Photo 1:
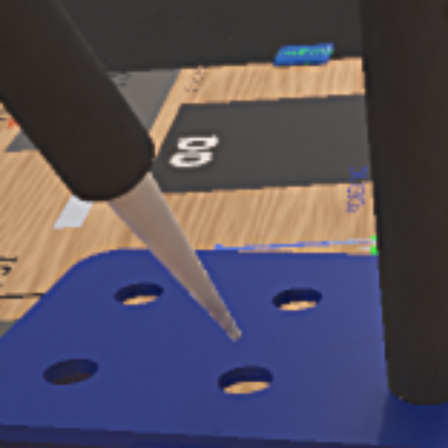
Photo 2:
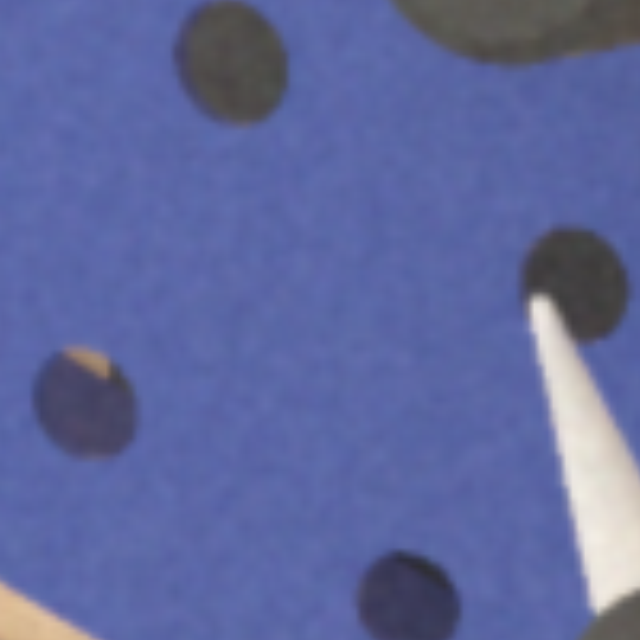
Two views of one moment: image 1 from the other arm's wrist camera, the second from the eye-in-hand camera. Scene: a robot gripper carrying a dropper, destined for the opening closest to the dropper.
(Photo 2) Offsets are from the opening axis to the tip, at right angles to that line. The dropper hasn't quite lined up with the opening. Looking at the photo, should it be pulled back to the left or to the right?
It should be pulled back to the right.
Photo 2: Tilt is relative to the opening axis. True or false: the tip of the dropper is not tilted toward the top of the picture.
False
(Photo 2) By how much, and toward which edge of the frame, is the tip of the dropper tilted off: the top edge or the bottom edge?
23° toward the top edge
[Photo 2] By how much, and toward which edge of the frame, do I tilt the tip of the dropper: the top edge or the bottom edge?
23° toward the bottom edge
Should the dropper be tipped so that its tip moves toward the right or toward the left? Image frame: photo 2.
Its tip should move toward the right.
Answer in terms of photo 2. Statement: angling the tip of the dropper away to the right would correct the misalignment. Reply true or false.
true
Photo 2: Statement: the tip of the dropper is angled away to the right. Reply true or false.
false
